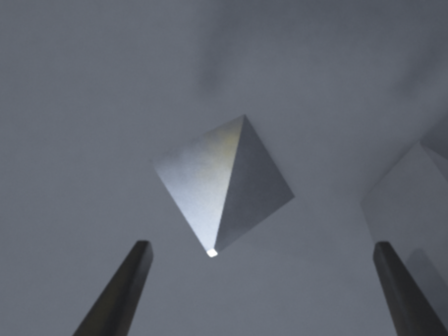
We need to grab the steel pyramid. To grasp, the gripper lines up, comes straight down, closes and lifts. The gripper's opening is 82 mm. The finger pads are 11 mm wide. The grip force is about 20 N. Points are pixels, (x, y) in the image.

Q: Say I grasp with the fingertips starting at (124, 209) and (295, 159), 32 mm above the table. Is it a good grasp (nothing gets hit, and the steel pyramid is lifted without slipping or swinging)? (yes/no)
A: no
